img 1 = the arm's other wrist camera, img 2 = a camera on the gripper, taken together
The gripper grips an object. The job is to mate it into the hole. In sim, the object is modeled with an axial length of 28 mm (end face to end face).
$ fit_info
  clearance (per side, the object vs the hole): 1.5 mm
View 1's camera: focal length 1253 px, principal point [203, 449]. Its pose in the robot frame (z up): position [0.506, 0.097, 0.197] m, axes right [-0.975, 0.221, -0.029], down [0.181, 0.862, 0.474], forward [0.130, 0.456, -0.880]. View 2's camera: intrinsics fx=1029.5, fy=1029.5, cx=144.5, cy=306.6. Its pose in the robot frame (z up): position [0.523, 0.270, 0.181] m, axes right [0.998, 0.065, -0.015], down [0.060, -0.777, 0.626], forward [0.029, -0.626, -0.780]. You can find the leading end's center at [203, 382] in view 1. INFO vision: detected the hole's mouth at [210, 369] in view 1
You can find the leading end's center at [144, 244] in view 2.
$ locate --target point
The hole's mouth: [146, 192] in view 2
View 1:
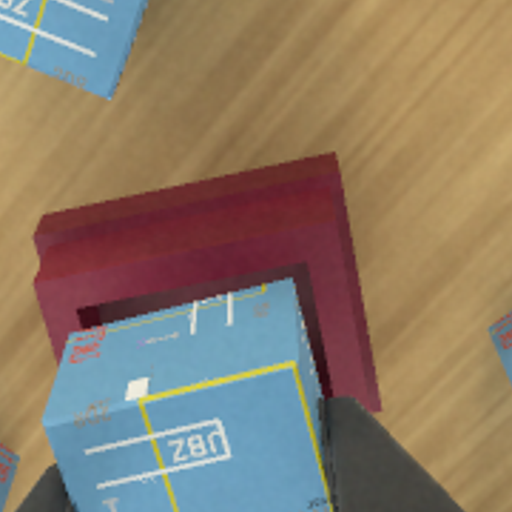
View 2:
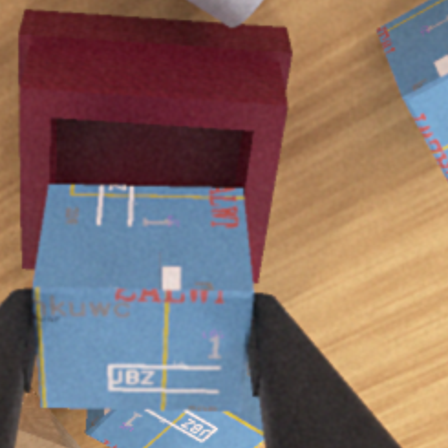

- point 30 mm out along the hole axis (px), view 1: [204, 467]
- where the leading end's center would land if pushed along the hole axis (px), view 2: [145, 207]
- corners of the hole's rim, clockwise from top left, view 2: [50, 117], [253, 130], [234, 260], [48, 248]
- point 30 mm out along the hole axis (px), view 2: [144, 297]
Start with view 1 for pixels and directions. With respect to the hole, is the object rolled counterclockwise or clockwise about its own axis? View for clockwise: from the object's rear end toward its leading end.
counterclockwise
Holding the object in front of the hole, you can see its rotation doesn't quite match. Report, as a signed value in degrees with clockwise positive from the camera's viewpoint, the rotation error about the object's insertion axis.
-2.8 degrees
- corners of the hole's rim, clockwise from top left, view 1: [75, 308], [307, 261], [339, 427], [121, 467]
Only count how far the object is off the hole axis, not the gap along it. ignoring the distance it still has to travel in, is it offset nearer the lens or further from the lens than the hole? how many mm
nearer the lens, 3.1 mm
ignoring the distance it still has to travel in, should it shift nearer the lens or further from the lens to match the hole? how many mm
further from the lens, 3.1 mm
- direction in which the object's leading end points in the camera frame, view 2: [0.01, -0.63, 0.77]
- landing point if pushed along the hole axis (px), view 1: [205, 349]
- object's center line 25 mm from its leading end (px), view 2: [142, 341]
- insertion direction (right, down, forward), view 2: [0.01, -0.63, 0.78]
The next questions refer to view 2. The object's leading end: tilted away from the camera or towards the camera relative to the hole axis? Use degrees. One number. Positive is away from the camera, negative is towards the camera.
-0.5
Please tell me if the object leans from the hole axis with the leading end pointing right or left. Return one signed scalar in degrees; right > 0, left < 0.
0.0
